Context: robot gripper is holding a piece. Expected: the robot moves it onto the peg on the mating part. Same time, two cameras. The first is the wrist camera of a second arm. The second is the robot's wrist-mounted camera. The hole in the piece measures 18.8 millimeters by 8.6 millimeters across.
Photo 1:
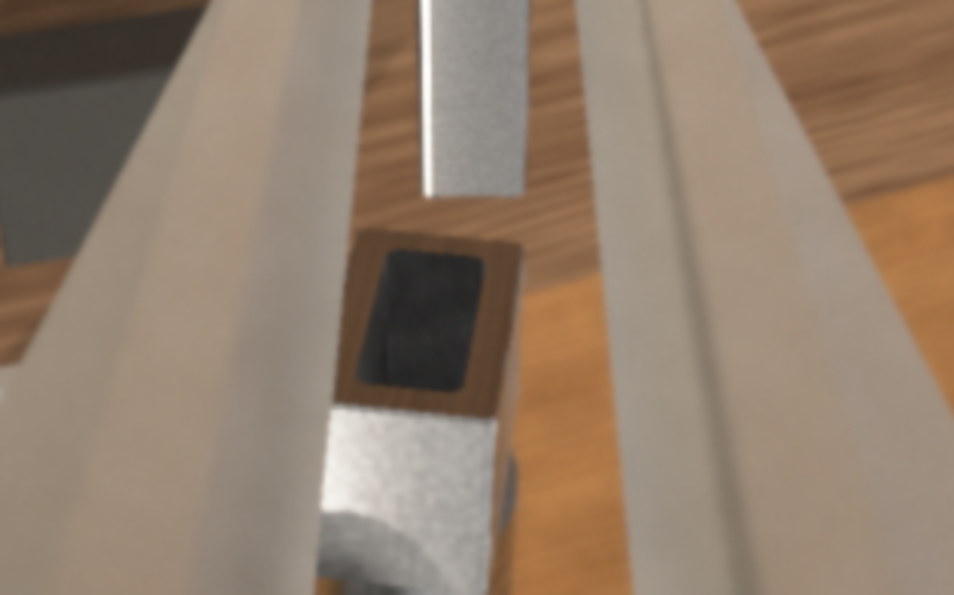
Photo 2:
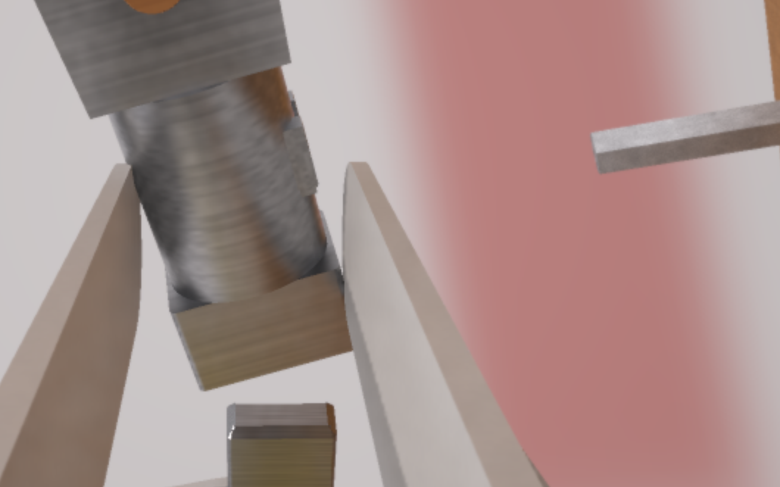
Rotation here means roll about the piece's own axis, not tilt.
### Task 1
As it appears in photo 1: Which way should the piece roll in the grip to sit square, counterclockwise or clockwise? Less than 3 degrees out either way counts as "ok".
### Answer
counterclockwise
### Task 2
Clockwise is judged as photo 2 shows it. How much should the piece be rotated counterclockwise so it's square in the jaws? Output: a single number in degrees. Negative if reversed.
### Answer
-7
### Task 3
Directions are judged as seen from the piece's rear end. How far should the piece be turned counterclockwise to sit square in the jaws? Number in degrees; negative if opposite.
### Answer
-7
